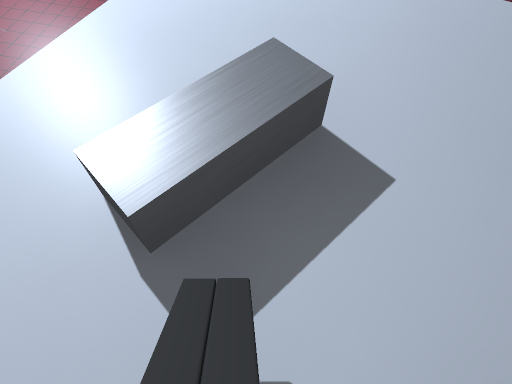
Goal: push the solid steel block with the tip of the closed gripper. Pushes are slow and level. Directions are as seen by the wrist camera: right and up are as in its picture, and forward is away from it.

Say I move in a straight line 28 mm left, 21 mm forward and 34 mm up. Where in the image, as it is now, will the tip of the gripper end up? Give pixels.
(145, 185)

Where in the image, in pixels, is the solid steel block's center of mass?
(217, 135)

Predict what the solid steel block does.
It slides, and turns clockwise by about 20° (seen from above).

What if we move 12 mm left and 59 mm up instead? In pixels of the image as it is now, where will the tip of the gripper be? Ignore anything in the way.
(178, 101)

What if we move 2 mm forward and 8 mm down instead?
(217, 319)

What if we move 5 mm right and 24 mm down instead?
(232, 374)
